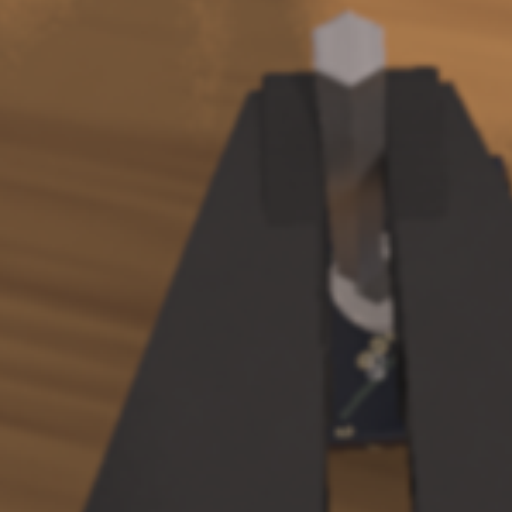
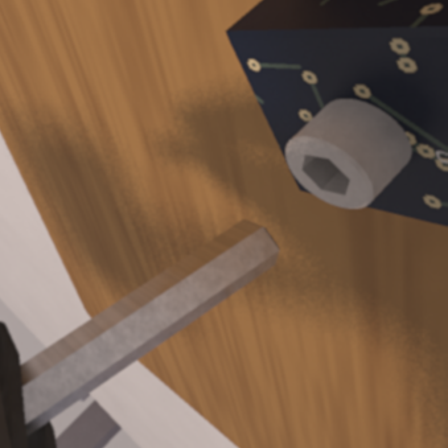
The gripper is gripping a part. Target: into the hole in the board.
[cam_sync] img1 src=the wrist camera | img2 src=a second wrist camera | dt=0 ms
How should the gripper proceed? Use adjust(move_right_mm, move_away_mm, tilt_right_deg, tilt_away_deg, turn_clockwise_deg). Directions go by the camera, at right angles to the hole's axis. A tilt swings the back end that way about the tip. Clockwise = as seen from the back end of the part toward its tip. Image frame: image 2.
adjust(-0.1, -0.1, 9, 3, 0)
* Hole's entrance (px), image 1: x=376, y=278
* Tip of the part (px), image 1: x=358, y=260
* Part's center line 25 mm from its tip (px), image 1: x=355, y=196
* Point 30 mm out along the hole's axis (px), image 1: x=331, y=231
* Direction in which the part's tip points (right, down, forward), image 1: [-0.02, 0.30, 0.95]
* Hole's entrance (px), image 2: x=324, y=174
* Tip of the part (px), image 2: x=261, y=239
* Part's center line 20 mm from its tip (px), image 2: x=123, y=333
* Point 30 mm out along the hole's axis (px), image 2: x=155, y=346
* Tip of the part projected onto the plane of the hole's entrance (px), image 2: x=325, y=175
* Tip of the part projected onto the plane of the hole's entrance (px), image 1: x=375, y=277
